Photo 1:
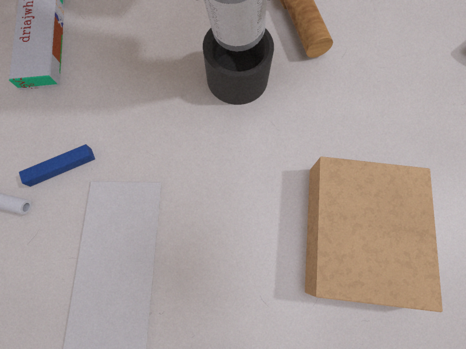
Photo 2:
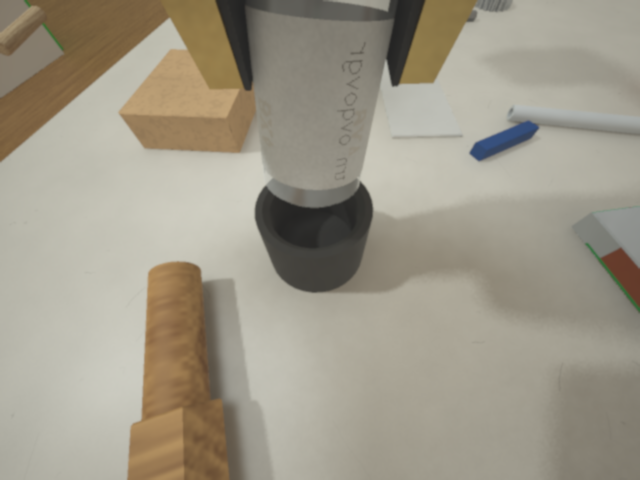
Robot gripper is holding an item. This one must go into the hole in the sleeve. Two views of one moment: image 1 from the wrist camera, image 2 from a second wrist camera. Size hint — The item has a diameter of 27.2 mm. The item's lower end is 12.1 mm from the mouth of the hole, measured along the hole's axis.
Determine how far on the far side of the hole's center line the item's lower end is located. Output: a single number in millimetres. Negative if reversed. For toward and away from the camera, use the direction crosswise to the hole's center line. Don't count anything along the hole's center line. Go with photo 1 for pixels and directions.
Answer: 0.7
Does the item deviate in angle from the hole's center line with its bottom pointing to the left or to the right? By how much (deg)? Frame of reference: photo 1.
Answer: Right, 4.9 deg
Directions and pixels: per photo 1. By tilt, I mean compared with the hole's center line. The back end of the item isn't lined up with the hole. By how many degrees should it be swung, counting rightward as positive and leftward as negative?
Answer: +4.9°
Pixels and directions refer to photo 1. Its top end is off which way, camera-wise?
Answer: Toward the camera.
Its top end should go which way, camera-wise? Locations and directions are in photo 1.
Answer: Away from the camera.
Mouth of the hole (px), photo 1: (238, 45)
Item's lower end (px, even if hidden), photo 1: (238, 28)
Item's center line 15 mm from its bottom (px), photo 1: (236, 9)
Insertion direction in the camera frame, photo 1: [-0.02, 0.30, 0.95]
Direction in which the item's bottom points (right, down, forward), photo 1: [0.08, 0.11, 0.99]
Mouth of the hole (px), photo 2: (313, 205)
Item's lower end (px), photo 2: (311, 181)
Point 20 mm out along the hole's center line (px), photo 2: (310, 158)
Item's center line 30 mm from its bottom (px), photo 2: (318, 60)
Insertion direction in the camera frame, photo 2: [0.02, 0.52, 0.85]
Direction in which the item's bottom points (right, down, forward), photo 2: [-0.07, 0.68, 0.73]
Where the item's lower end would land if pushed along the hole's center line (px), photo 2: (313, 207)
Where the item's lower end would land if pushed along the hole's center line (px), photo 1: (238, 44)
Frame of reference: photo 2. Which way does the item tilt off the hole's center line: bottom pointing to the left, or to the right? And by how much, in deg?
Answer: Left, 5.7 deg
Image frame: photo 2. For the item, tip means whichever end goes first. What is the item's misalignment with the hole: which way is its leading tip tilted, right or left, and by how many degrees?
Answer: Left, 5.7 degrees
